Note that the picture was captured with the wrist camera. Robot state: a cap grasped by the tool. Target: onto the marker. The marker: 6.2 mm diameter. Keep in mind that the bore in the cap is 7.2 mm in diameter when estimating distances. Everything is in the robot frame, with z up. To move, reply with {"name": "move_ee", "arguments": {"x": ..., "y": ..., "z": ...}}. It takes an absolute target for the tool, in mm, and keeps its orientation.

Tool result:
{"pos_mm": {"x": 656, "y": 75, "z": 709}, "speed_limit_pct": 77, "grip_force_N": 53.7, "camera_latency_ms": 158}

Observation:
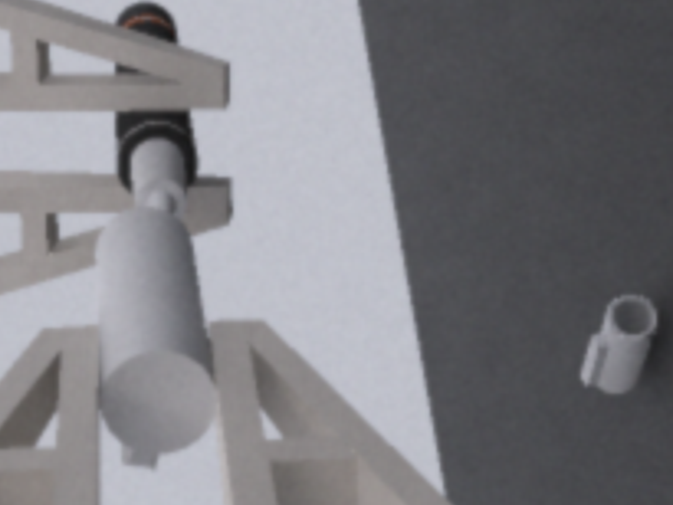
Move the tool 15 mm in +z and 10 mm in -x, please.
{"name": "move_ee", "arguments": {"x": 646, "y": 75, "z": 724}}
